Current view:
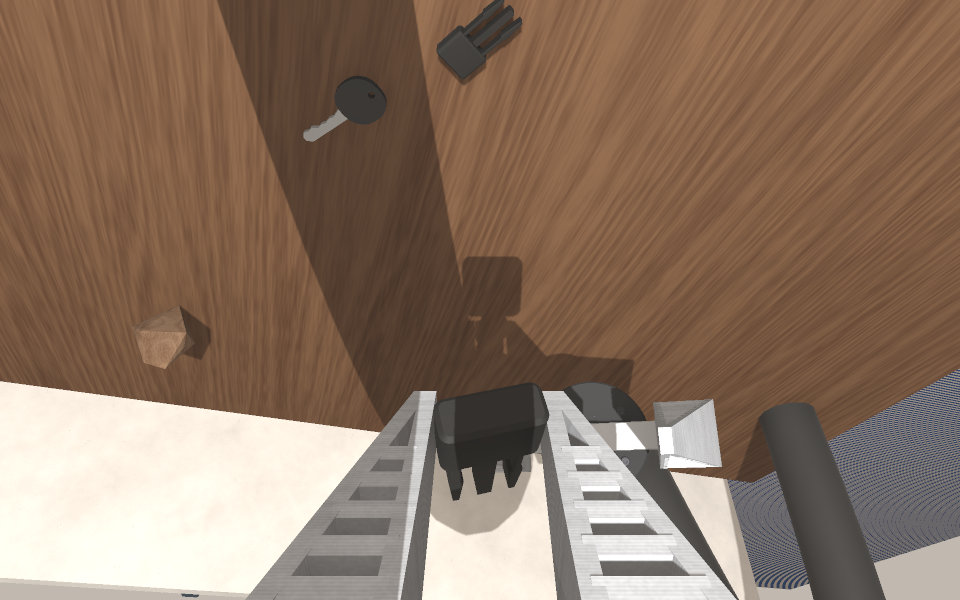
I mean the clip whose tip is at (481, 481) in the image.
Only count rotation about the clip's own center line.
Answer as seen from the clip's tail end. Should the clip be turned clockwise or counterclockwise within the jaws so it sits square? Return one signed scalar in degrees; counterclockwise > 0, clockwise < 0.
-14
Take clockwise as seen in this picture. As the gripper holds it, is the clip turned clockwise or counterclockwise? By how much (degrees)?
Counterclockwise, 14°
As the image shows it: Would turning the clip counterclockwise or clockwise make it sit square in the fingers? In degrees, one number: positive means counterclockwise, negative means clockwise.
-14
